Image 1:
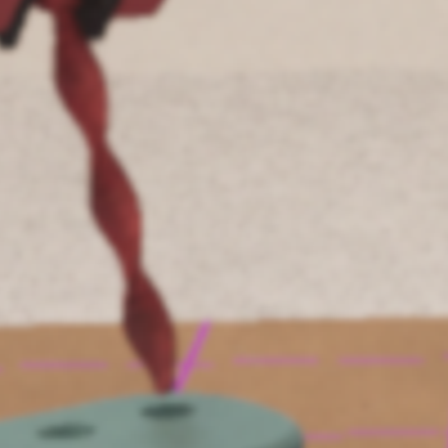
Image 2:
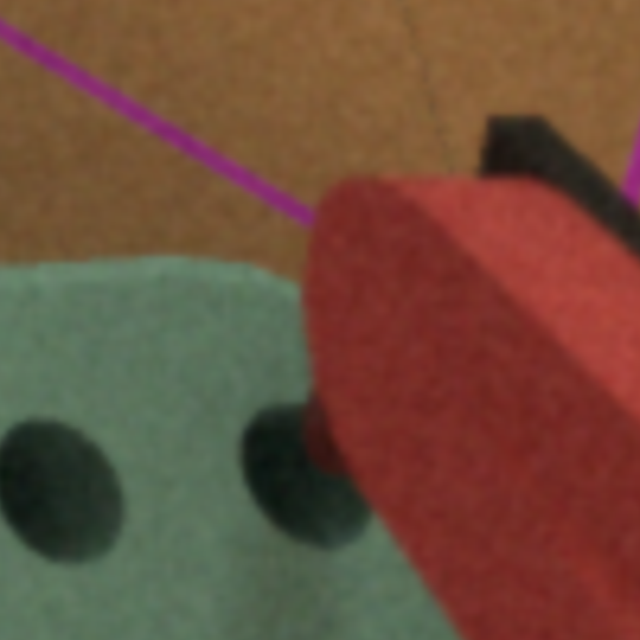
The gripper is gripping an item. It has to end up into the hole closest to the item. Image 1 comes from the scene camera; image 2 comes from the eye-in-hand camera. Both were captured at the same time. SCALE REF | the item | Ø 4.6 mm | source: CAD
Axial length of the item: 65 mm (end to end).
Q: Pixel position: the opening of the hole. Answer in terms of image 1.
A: (168,410)
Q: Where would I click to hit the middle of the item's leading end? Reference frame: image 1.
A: (165,386)
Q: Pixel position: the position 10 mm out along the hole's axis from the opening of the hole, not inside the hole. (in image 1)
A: (160,303)
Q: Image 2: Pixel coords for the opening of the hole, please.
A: (307,474)
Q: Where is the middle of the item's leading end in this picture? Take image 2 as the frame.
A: (334,413)
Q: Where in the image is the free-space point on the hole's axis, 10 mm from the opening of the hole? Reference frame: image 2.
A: (442,473)
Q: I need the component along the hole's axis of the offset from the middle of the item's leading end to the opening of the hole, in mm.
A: 1.6 mm
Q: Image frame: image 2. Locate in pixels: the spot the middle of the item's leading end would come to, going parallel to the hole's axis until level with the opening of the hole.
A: (313,414)
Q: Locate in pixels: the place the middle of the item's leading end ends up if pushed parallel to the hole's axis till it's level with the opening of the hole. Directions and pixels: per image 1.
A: (166,404)
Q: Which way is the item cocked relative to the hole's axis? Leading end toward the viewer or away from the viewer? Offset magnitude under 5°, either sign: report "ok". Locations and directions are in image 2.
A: Away
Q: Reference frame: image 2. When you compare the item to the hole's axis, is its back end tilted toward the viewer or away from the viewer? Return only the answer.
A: Toward
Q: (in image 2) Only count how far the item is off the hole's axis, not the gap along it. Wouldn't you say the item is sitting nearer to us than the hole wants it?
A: No
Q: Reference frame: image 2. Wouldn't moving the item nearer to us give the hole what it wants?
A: Yes
